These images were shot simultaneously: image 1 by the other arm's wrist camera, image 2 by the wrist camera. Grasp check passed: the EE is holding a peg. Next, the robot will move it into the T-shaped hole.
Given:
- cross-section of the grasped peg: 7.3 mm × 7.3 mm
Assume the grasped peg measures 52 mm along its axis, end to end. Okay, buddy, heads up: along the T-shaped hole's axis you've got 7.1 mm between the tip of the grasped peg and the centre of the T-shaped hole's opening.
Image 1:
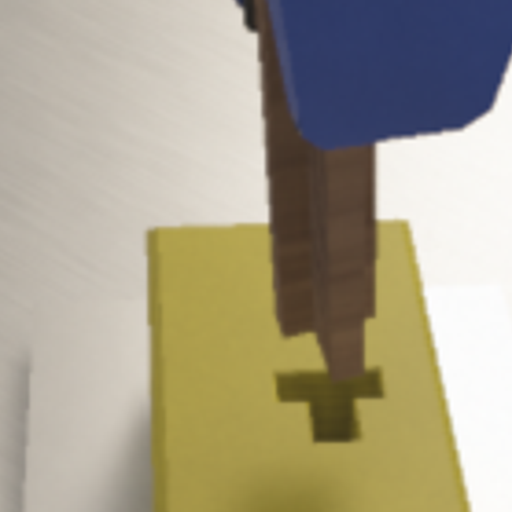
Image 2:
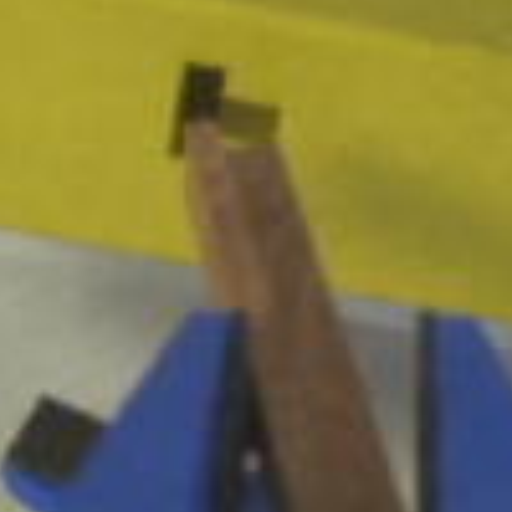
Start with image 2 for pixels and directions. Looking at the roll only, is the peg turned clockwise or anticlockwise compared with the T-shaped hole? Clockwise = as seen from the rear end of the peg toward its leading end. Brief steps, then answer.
Across its leading end, its midline runs from (184, 164) to (278, 156)
Matched to the T-shaped hole, that would run from (184, 156) to (277, 164)
So it's rolled about 11° anticlockwise
=> anticlockwise

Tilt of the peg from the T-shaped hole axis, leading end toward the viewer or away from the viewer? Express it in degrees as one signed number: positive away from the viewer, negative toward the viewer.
-3
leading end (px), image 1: (334, 340)
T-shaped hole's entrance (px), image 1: (331, 404)
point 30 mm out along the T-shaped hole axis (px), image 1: (340, 74)
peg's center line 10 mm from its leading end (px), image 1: (332, 257)
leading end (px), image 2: (231, 160)
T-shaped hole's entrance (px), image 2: (228, 120)
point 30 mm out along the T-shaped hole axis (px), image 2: (197, 302)
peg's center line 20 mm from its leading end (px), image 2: (276, 305)
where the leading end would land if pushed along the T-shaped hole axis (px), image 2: (237, 122)
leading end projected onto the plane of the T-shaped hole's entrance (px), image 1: (332, 410)
